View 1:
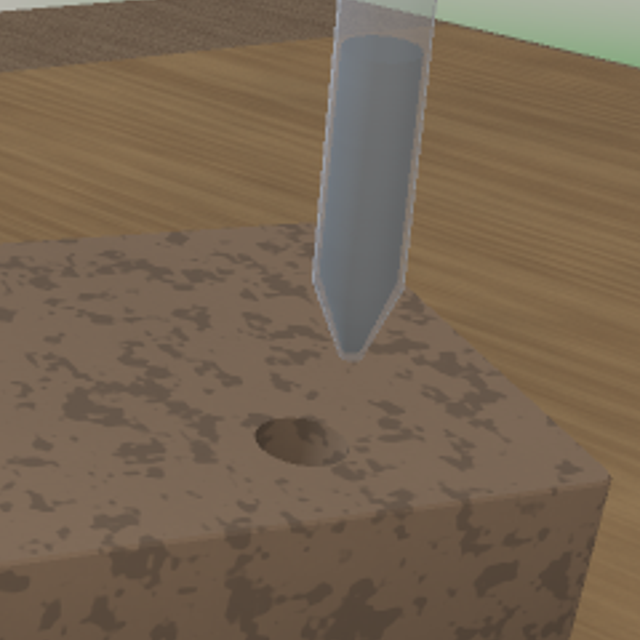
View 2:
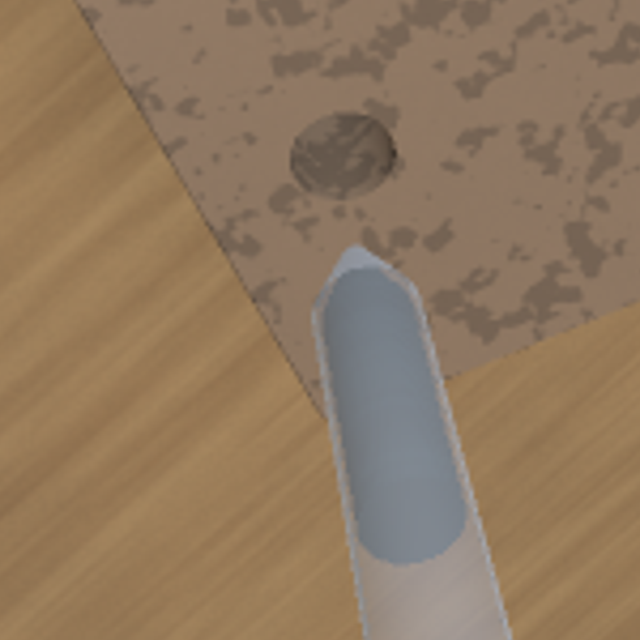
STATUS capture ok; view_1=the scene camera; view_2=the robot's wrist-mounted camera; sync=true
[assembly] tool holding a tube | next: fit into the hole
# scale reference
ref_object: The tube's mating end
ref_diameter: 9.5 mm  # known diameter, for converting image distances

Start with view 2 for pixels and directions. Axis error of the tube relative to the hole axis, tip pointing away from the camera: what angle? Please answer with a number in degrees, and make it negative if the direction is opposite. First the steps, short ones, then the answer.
If it were straight, the tube would be seen about 39° from end-on
It's seen about 35° from end-on
Its back end leans 39 - 35 = 4° nearer to the camera, so its tip points further from the camera
So: 4
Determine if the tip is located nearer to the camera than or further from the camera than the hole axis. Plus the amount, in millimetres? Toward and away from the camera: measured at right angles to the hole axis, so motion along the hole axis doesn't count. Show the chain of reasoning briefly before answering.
View 2: tip at (355, 256), hole at (343, 157)
View 1: tip at (350, 356), hole at (302, 441)
Let g be the gap along the axis, d the offset away from view 2's camera, and s the offset to the right in view 2
s ≈ -0.5 mm
In view 2 it looks 9.0 mm out along the axis: 0.58 g + 0.81 d = 9.0
In view 1 it looks 9.7 mm out along the axis: 0.87 g + 0.15 d + 0.46 s = 9.7
Solving: g = 10.8 mm, d = 3.4 mm
So: 3.4 mm further
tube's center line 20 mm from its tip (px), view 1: (368, 179)
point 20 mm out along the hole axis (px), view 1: (333, 274)
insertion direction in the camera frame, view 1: [-0.15, 0.87, 0.48]
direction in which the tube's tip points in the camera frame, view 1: [-0.07, 0.88, 0.48]
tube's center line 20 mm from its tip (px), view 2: (385, 398)
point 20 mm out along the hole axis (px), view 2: (367, 293)
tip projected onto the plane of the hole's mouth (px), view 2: (342, 186)
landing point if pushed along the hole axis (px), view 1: (333, 445)
